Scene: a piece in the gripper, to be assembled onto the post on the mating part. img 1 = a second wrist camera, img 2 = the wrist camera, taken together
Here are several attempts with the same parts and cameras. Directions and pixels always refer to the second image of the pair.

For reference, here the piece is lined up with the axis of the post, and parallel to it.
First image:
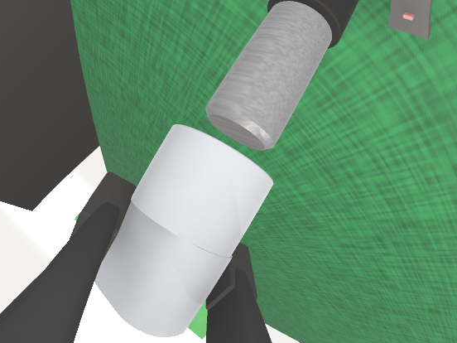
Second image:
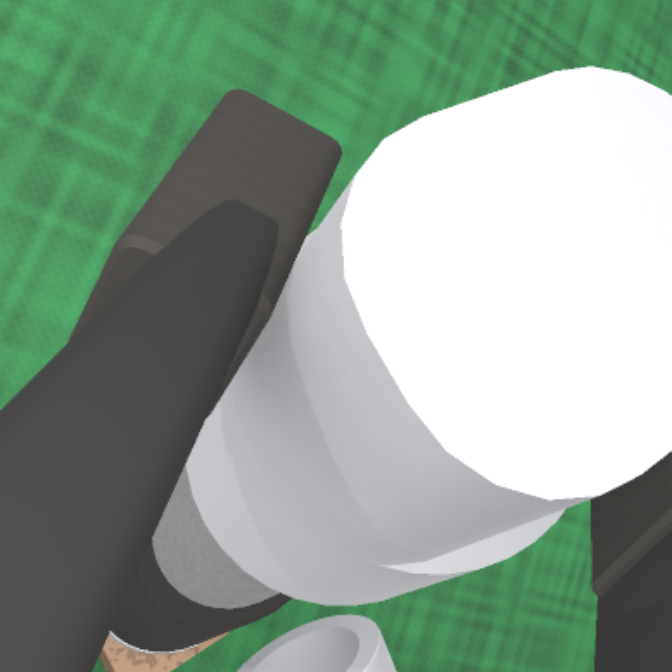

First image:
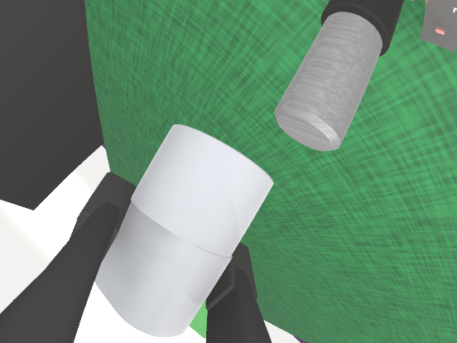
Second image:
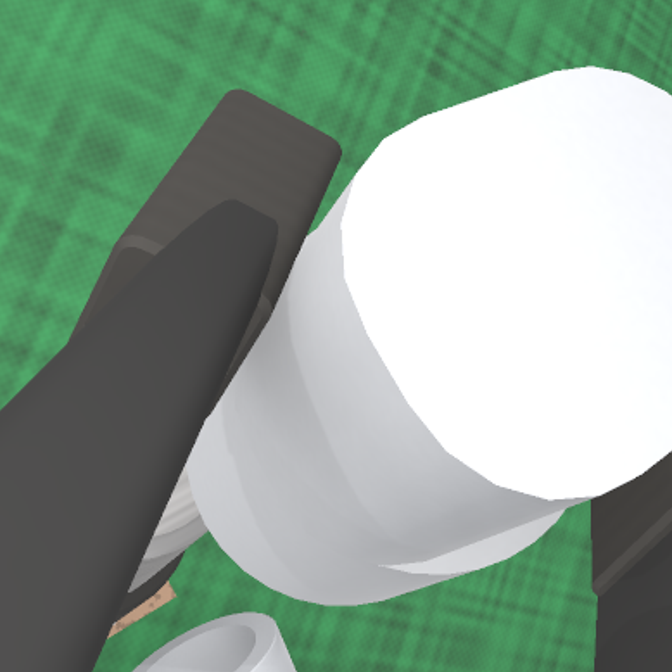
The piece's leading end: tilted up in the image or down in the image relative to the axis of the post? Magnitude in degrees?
0°

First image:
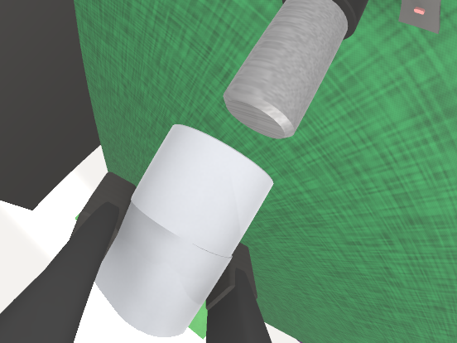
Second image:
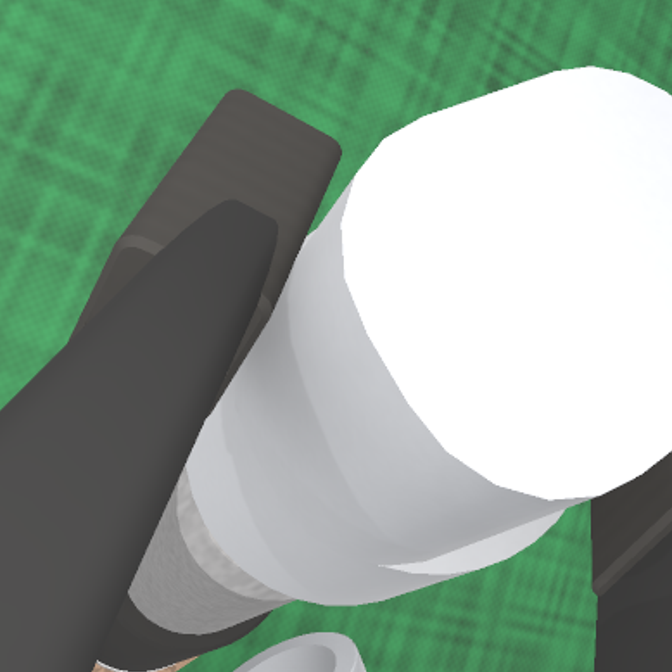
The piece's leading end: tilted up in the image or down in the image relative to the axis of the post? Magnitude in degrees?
0°

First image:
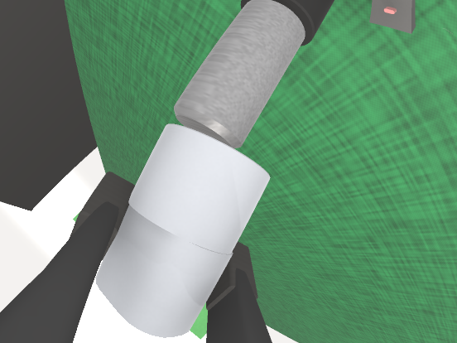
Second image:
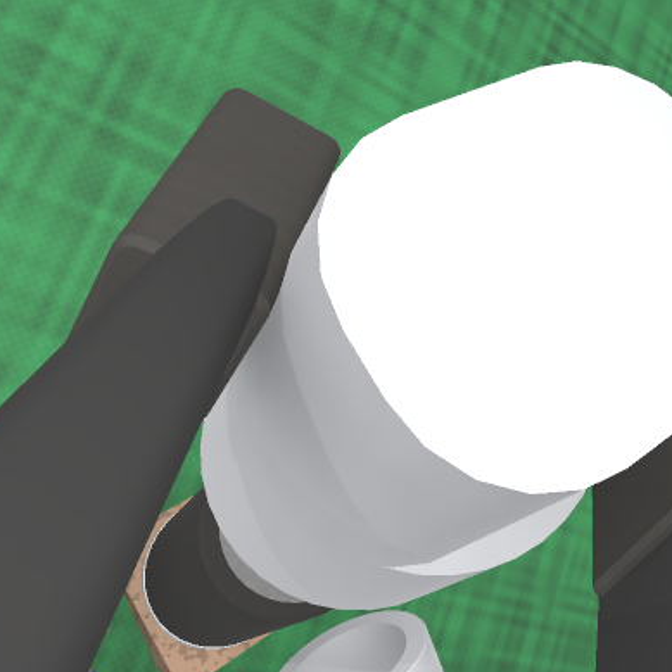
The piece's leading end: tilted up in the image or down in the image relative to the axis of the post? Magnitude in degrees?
Down, 1°

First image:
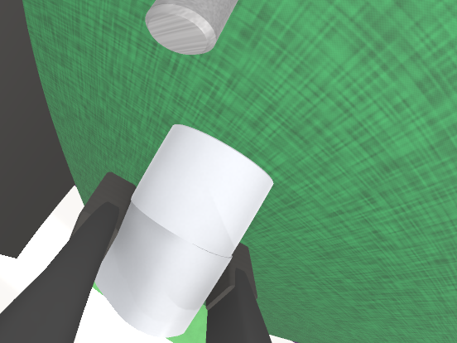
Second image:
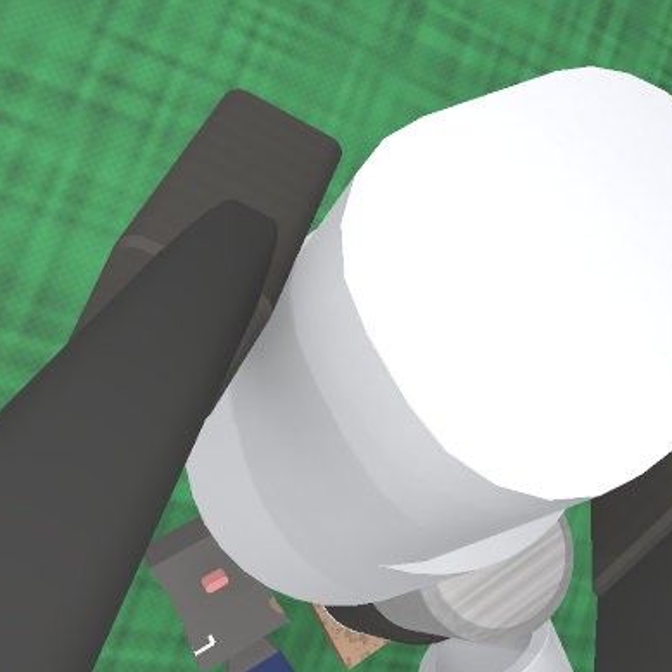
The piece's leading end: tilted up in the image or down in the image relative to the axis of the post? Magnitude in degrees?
Down, 7°
